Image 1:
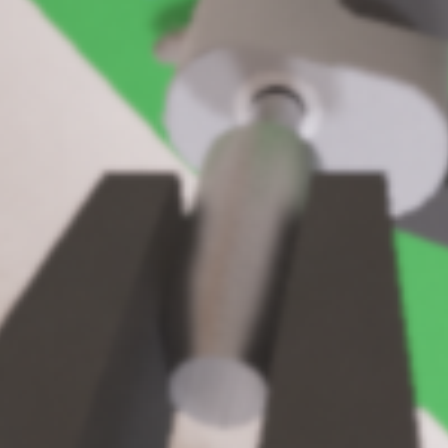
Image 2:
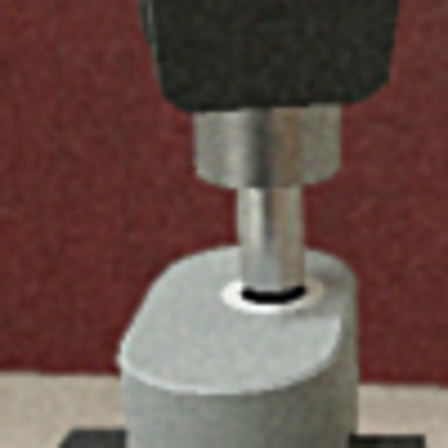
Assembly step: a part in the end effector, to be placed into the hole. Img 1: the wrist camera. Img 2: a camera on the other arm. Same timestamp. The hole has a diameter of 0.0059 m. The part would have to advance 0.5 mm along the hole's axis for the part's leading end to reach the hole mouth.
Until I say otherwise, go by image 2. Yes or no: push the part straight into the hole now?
Yes. It's lined up and straight, so slide it straight in.
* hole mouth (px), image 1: (278, 109)
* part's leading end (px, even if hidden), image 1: (277, 112)
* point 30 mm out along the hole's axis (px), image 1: (237, 299)
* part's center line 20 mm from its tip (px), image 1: (251, 232)
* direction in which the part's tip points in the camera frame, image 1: [-0.01, -0.60, 0.80]
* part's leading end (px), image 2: (272, 287)
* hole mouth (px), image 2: (273, 292)
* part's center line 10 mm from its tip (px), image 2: (268, 177)
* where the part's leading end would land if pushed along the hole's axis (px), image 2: (273, 292)
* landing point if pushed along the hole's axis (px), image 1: (278, 110)
